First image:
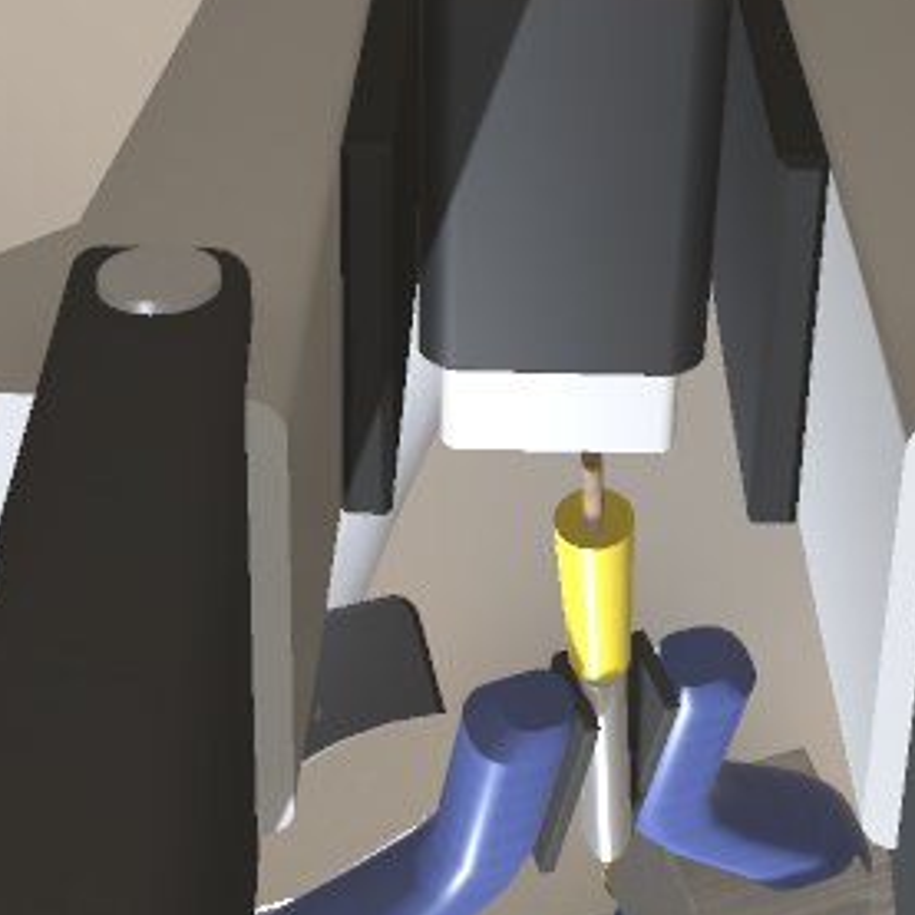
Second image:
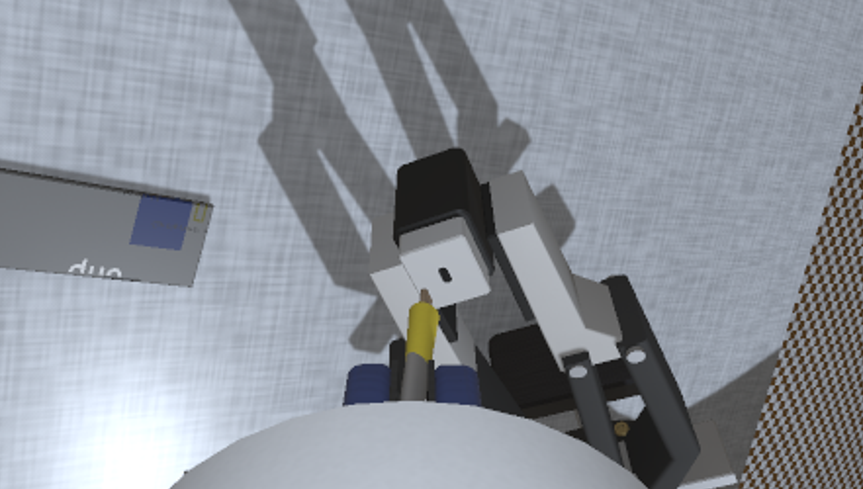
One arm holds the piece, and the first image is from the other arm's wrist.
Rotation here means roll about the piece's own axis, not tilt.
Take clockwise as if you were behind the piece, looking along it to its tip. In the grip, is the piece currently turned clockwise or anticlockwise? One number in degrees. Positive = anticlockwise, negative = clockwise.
22.0

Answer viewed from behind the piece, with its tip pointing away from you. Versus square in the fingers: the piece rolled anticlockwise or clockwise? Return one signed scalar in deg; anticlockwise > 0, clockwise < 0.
22.0

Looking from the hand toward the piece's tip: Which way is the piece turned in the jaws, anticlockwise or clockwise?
anticlockwise

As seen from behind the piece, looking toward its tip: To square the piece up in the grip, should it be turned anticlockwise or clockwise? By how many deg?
22.0 deg clockwise

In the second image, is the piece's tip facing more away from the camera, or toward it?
away

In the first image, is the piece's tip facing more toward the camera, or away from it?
toward
